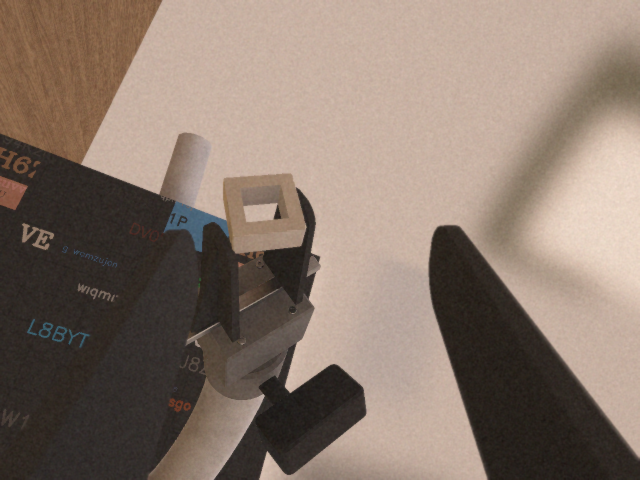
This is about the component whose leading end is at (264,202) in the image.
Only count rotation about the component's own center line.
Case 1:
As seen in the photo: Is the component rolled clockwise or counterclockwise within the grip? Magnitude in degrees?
23 degrees clockwise
